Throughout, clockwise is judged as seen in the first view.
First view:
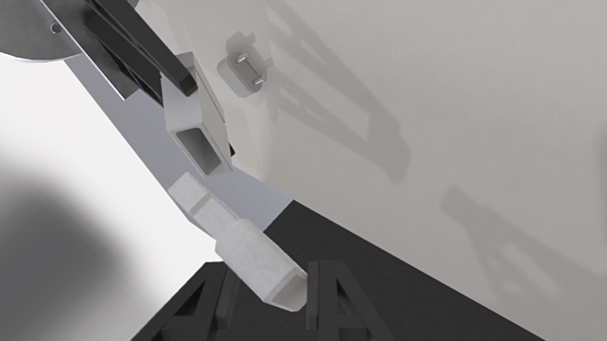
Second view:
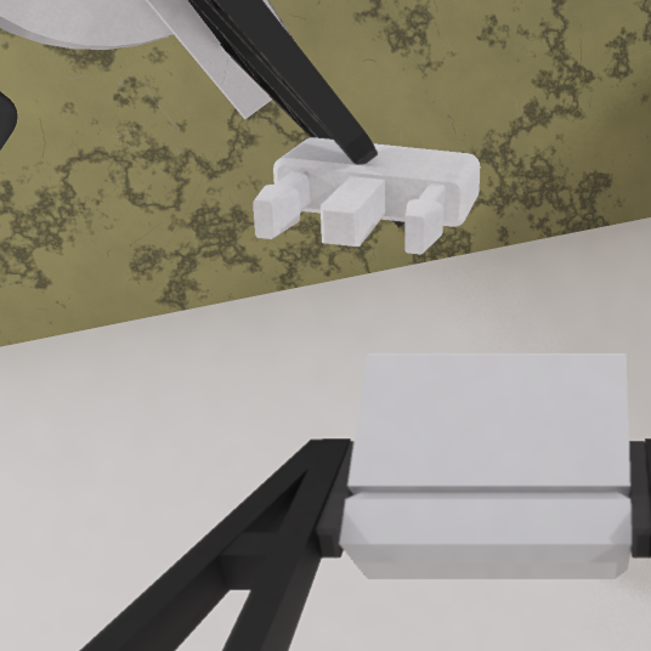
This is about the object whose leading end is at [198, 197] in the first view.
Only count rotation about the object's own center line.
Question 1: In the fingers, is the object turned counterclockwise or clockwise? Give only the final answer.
Counterclockwise

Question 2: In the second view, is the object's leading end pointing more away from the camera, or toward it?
Toward

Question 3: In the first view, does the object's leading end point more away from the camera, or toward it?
Away
